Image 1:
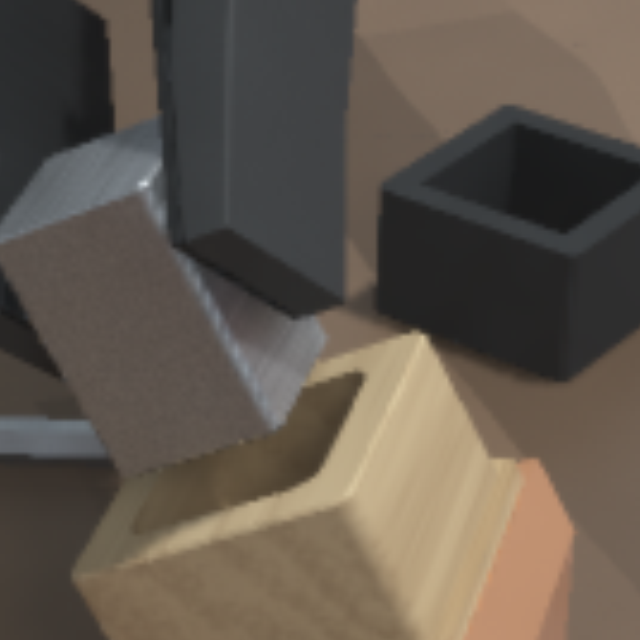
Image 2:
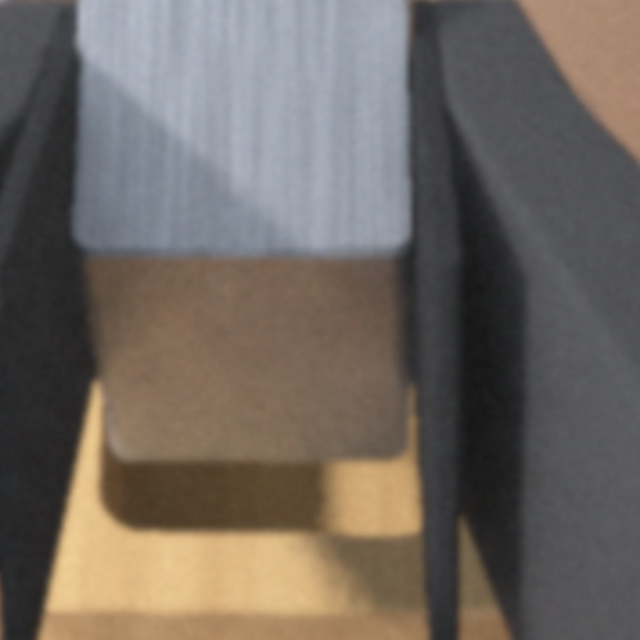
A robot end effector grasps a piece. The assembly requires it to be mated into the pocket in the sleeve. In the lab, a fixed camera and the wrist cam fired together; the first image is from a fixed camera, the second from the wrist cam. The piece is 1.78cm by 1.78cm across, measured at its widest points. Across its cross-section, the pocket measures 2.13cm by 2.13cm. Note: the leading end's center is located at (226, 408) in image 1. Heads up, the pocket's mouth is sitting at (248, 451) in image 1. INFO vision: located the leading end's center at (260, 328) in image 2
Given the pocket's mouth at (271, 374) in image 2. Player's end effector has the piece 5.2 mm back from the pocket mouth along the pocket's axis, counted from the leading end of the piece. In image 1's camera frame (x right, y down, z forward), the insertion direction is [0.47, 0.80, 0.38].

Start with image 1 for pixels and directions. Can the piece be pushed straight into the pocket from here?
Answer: Yes. It's lined up and straight, so guide it straight in.
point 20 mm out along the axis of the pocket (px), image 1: (150, 277)
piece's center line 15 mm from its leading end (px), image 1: (152, 276)
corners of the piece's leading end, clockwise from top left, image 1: (175, 386), (331, 335), (281, 433), (118, 483)
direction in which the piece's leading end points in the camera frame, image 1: [0.47, 0.80, 0.38]
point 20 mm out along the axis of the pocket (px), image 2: (260, 222)
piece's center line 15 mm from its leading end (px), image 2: (251, 209)
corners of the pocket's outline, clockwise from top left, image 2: (109, 226), (438, 225), (447, 535), (95, 532)
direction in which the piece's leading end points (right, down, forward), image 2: [0.10, 0.51, 0.85]
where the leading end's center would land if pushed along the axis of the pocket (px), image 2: (263, 365)
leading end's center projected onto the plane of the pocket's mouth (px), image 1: (251, 453)
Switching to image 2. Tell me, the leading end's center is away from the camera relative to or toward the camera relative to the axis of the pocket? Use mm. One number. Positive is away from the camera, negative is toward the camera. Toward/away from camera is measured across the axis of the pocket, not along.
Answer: 0.7
